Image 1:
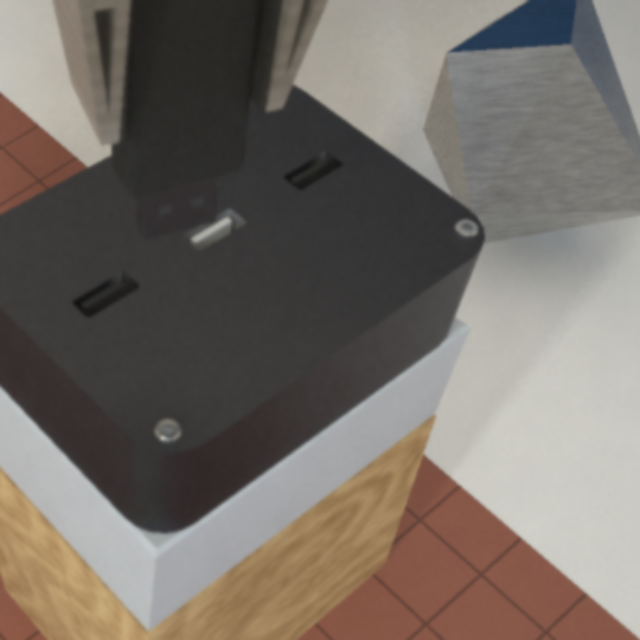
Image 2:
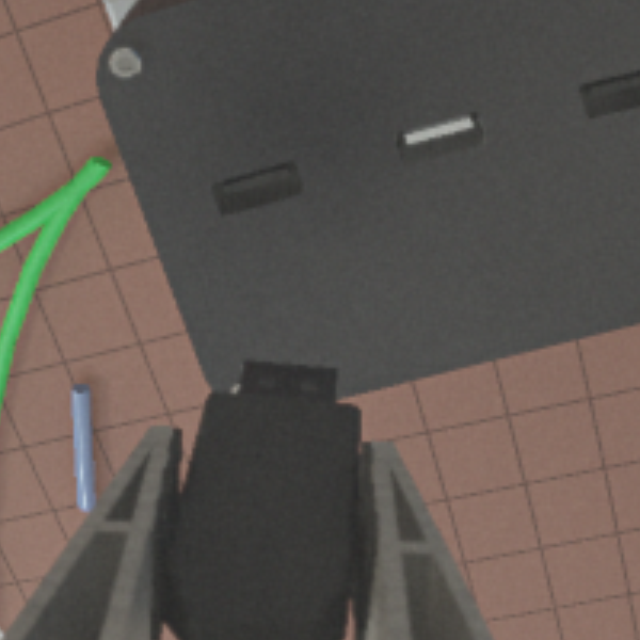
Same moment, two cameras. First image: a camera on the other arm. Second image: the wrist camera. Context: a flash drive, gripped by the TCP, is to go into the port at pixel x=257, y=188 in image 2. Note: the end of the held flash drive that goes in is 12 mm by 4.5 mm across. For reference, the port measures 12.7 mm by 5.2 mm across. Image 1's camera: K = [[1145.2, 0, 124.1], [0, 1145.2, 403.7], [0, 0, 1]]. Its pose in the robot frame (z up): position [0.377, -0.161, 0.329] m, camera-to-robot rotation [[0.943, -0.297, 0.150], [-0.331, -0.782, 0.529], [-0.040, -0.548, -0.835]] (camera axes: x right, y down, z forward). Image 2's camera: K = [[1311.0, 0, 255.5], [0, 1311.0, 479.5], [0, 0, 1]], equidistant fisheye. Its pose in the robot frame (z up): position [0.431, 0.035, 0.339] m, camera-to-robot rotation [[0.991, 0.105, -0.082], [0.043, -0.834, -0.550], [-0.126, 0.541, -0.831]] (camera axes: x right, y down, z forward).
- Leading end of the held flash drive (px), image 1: [175, 221]
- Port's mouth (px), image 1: [106, 294]
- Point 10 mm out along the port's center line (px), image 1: [107, 256]
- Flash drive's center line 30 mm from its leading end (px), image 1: [180, 68]
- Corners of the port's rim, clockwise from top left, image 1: [70, 301], [123, 270], [141, 286], [88, 318]
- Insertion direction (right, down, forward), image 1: [-0.03, 0.59, 0.80]
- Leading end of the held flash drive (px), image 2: [289, 378]
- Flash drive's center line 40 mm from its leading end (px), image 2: [260, 566]
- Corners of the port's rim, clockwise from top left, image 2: [209, 184], [294, 160], [305, 193], [221, 217]
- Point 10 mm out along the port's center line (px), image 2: [254, 212]
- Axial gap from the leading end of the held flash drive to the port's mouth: 30.5 mm
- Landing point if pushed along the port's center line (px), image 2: [294, 284]
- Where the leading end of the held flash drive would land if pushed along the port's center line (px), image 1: [165, 344]
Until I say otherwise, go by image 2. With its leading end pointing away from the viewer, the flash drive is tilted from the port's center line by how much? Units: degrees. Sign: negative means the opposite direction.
-2
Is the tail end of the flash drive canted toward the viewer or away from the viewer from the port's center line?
Away
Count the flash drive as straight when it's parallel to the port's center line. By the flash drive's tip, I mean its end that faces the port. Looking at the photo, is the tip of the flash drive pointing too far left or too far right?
It's pointing too far right.
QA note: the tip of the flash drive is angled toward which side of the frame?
Right
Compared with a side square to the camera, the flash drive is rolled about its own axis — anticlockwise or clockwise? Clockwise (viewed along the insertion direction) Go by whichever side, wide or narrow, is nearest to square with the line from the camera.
Anticlockwise
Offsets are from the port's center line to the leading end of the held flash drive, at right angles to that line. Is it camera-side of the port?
No.
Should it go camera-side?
Yes.
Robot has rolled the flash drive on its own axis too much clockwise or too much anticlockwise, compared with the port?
clockwise
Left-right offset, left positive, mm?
-6.5 mm
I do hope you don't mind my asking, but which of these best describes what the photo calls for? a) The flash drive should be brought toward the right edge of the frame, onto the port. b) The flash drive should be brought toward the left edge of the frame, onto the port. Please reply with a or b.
b
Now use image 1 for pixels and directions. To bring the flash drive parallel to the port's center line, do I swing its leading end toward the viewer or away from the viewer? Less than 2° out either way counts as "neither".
Toward
